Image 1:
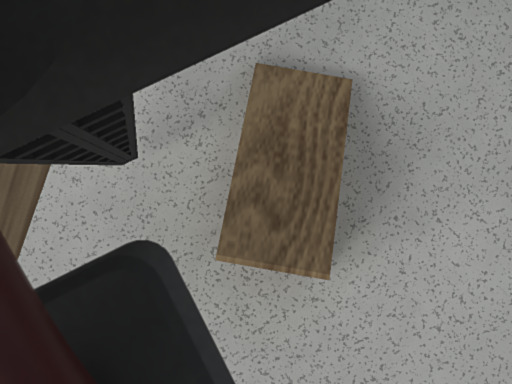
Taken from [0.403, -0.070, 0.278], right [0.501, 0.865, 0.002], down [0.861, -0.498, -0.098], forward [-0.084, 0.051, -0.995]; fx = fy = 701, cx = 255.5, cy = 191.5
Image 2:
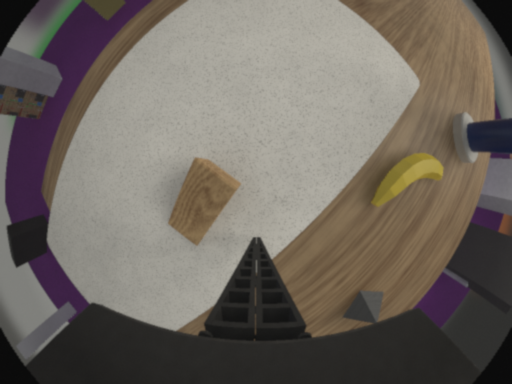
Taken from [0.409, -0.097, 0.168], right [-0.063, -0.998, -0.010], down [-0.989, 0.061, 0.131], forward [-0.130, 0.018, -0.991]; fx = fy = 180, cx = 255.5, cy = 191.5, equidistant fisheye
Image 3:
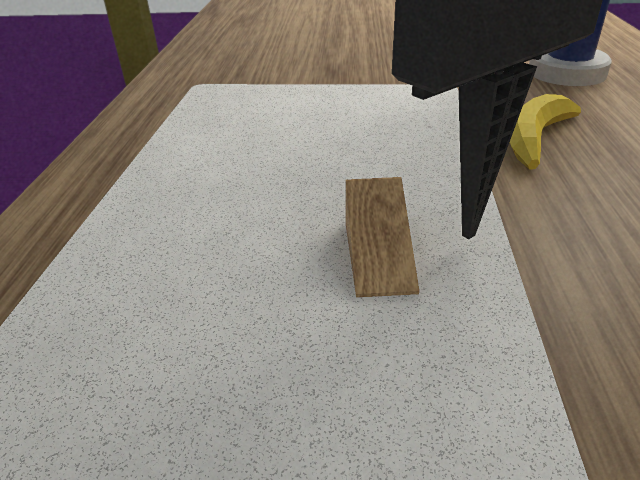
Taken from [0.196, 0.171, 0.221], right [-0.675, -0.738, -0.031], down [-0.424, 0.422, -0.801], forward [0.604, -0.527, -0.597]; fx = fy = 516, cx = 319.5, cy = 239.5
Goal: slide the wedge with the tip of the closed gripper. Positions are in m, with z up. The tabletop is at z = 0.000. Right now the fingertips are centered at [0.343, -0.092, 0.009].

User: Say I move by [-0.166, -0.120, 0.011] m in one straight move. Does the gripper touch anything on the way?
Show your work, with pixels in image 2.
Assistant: Path of the gripper's tip: [256, 239] to [347, 334]
Height above the table: 0.009 m to 0.019 m
Nothing is in the way.
Answer: No.

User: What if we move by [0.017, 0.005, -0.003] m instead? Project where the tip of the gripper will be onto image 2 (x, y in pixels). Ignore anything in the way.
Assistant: [249, 221]
